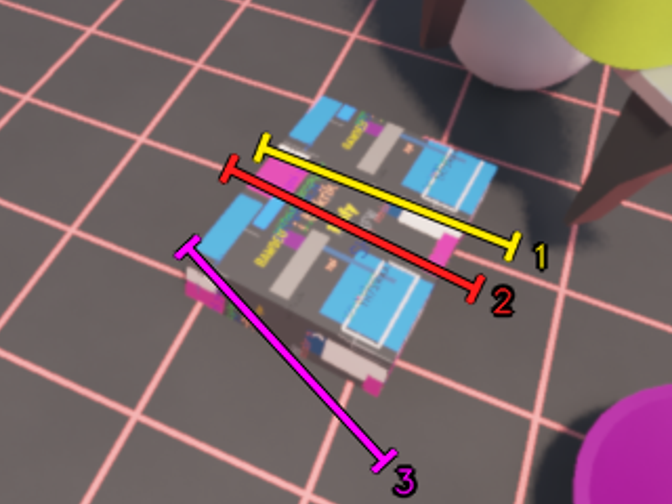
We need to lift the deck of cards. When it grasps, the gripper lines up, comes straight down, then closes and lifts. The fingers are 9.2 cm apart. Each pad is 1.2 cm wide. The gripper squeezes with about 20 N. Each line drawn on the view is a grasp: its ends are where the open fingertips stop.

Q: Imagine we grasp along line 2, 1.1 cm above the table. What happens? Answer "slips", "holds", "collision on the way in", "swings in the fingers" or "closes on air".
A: holds
